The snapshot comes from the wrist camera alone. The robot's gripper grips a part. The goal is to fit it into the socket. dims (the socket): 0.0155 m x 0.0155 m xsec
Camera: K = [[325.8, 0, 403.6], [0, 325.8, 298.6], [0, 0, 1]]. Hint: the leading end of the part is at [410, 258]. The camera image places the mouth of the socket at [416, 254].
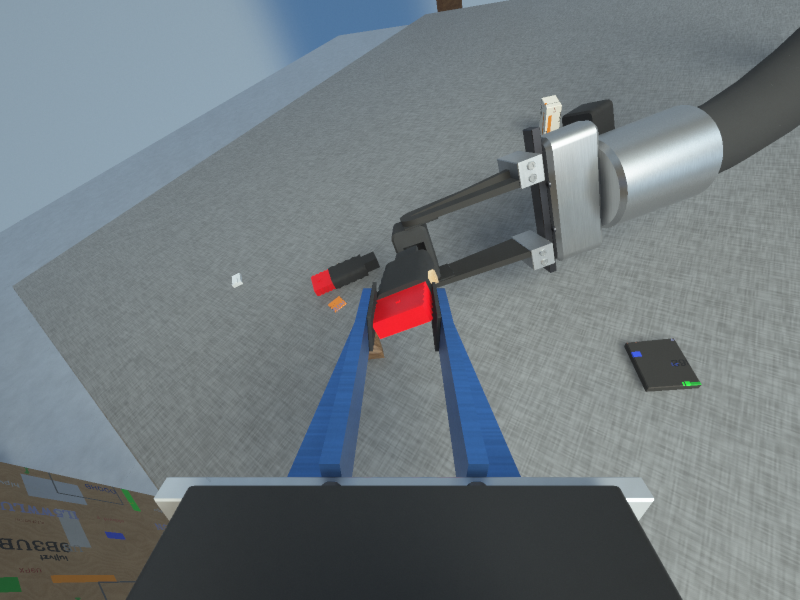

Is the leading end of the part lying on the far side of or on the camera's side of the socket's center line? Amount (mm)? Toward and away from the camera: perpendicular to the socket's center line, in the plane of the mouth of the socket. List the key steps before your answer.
Tip at [410, 258], socket at [416, 254]
Gap along the axis ≈ 21.7 mm
Pushed straight in, it lands at [410, 246]
Its miss has a component of 8.5 px towards the camera
Scale that way ≈ 1.3 px/mm
Offset = 8.5 / 1.3 = 6.5 mm
So: camera's side, 6.5 mm
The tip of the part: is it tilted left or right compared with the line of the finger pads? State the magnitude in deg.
right, 4 deg
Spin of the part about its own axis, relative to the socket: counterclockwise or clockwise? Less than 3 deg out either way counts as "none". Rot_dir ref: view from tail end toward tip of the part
counterclockwise
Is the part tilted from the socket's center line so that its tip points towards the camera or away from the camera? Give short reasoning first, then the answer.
Tip at [410, 258]
50 mm back along its center line: [405, 293]
If it were straight, that would be at [411, 296]
The difference has a component of 3.3 px towards the camera
At about 1.66 px/mm, that's 3.3 / 1.66 = 2.0 mm
Its tail end leans asin(2.0 / 50) = 2° that way, so its tip points away from the camera
So: away
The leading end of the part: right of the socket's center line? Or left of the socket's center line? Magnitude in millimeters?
left, 4.0 mm
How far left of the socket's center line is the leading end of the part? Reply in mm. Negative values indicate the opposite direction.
4.0
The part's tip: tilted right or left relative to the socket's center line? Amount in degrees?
right, 3 deg
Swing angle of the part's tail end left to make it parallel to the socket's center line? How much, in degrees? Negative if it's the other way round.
-3
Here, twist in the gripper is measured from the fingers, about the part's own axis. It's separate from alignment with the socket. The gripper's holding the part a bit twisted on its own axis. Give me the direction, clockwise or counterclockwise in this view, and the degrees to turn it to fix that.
Clockwise, 25°
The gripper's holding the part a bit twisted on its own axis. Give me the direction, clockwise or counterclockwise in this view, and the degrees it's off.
Counterclockwise, 25°
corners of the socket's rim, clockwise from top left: [403, 248], [423, 241], [430, 260], [409, 266]
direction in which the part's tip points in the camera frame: [0.08, -0.47, 0.88]
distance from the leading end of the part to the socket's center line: 7.7 mm
